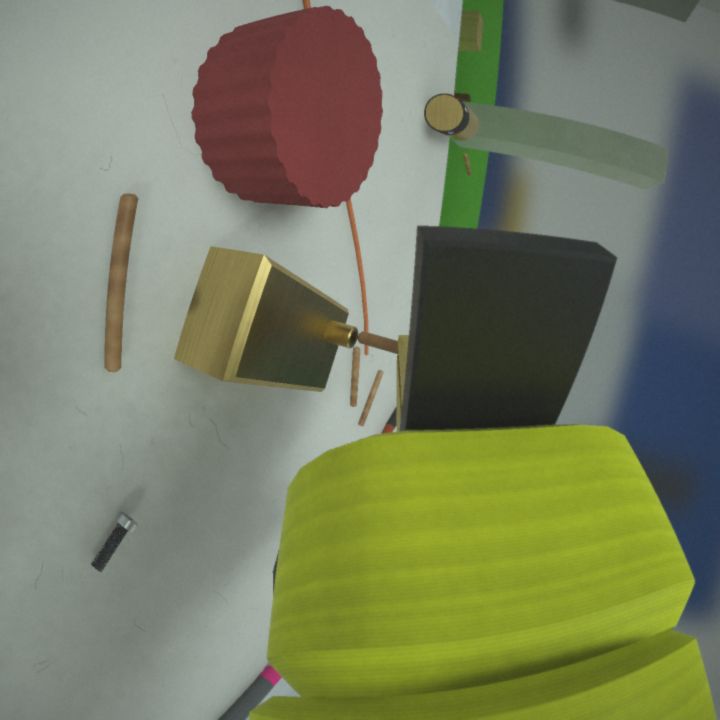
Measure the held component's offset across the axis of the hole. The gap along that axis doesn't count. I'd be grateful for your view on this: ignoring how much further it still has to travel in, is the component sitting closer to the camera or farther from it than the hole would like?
farther
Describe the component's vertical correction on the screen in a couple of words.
Move it down
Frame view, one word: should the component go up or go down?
down
